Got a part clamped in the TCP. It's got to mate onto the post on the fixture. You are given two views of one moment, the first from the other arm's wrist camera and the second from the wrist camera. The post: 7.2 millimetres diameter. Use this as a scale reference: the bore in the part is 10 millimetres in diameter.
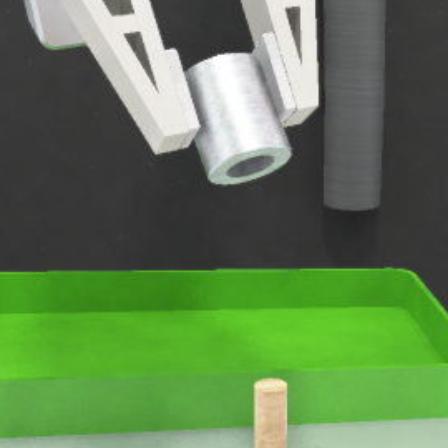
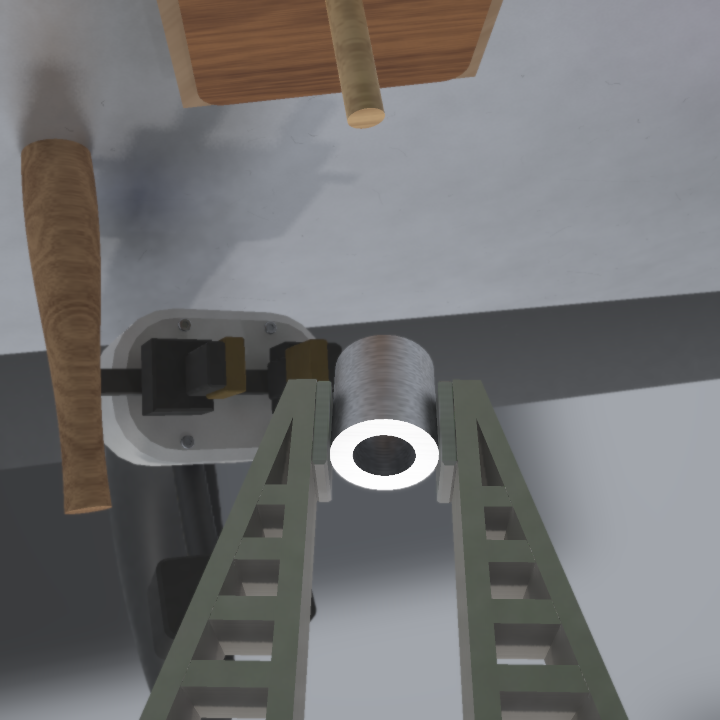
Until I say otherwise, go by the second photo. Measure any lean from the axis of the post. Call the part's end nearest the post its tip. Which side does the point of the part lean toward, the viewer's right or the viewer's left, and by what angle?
The viewer's right, 7°
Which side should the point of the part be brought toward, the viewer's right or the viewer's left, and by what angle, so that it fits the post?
The viewer's left, 7°
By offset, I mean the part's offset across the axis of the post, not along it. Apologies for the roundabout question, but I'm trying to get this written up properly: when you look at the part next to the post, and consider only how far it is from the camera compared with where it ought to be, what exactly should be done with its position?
Move it closer to the camera
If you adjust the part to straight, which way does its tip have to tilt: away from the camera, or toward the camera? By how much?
Toward the camera, 34 degrees
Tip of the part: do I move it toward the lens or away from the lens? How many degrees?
Toward the lens, 34°
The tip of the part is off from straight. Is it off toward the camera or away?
away
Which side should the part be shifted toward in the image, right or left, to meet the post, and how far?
Right, 5.1 mm
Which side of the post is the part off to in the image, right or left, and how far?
Left, 5.1 mm
